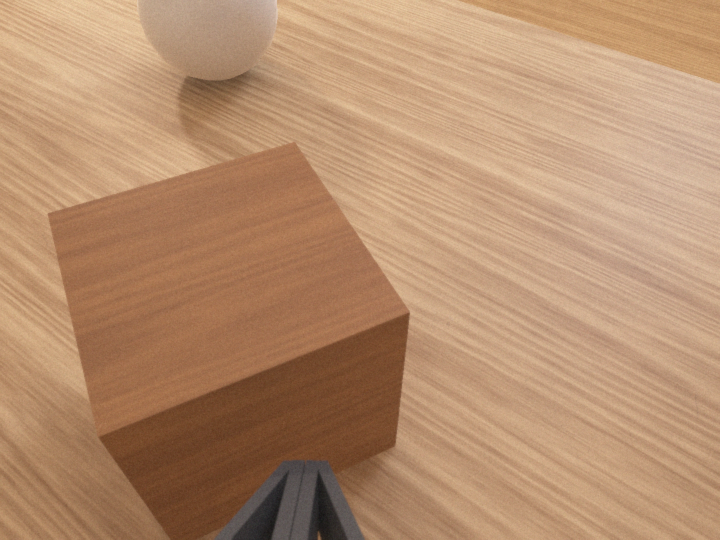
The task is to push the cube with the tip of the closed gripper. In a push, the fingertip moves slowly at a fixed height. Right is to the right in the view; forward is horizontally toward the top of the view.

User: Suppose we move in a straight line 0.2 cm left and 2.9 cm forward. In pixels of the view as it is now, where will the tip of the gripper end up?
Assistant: (306, 360)

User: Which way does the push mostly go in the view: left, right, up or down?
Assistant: up

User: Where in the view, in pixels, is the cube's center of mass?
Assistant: (237, 340)

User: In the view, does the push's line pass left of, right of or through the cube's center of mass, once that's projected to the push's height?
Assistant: Right of it

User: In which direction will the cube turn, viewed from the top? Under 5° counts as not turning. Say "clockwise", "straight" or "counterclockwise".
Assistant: counterclockwise
